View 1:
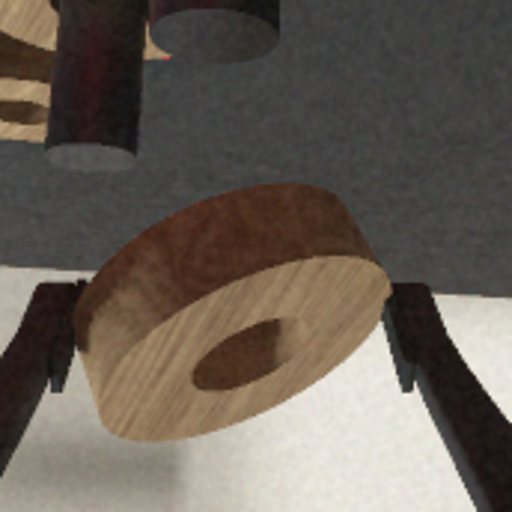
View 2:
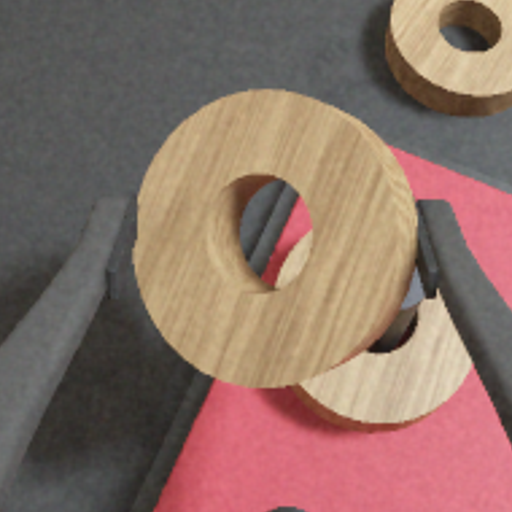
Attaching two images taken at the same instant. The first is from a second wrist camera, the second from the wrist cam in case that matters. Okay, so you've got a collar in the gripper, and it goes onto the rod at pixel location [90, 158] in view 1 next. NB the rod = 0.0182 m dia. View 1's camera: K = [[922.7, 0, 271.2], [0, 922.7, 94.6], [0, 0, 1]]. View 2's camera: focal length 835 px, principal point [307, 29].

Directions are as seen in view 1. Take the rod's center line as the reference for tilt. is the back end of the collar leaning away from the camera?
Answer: no
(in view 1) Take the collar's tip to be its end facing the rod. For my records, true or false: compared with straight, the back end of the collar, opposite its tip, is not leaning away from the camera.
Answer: True
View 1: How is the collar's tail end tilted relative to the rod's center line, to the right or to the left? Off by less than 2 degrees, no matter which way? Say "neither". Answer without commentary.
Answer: Right
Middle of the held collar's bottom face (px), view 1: [217, 281]
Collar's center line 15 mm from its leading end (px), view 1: [248, 349]
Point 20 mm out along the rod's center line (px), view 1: [82, 259]
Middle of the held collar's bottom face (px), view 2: [288, 232]
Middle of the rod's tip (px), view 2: [394, 270]
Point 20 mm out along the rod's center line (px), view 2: [406, 241]
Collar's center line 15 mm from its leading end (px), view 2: [259, 232]
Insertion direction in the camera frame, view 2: [-0.05, 0.56, 0.83]
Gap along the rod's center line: 24 mm
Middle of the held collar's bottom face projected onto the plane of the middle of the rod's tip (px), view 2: [285, 268]
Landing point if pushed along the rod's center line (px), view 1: [221, 161]
